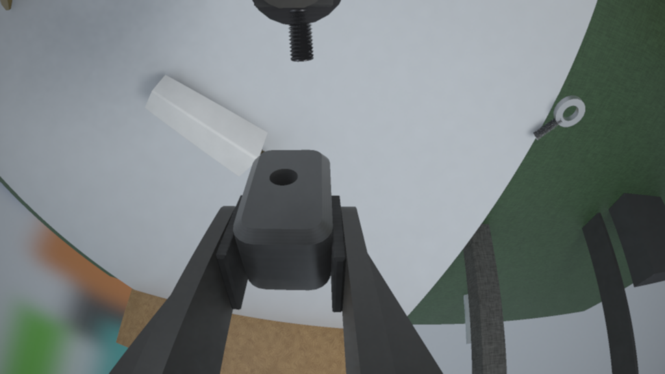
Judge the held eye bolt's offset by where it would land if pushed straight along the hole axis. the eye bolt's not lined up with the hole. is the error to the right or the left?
to the right
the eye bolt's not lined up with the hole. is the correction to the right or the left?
to the left
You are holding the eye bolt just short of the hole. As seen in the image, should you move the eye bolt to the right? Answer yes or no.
No
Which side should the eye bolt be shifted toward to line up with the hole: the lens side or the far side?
the lens side
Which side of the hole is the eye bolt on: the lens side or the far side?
the far side
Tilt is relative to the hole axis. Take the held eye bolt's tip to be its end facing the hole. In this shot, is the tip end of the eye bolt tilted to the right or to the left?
It's tilted to the right.
